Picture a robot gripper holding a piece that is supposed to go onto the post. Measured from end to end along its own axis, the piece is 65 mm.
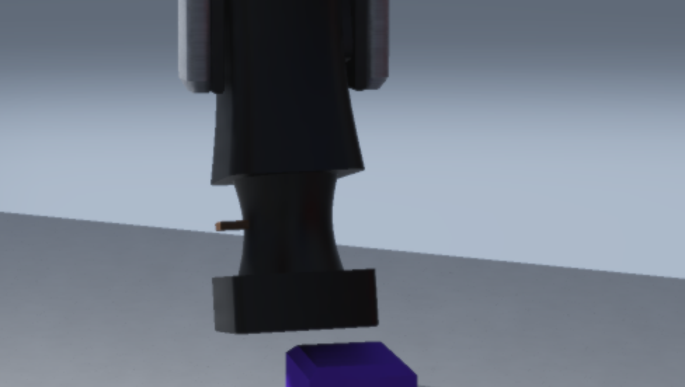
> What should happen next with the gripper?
Tilt the piece's upper end 4° right and 12° towards the camera, pivoting on its leading end. Shift the piece 9 mm right and 5 mm towards the camera. Then slide it straight on.
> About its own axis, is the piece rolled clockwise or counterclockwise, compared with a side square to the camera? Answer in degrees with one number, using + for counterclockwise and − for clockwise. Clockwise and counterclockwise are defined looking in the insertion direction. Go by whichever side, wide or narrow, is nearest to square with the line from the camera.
12
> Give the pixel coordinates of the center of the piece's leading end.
[294, 329]
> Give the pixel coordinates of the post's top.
[349, 353]
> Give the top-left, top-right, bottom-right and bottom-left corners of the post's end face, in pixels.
[297, 344], [380, 341], [405, 363], [317, 367]
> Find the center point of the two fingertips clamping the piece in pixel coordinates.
[282, 89]
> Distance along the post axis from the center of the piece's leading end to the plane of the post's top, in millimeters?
3 mm
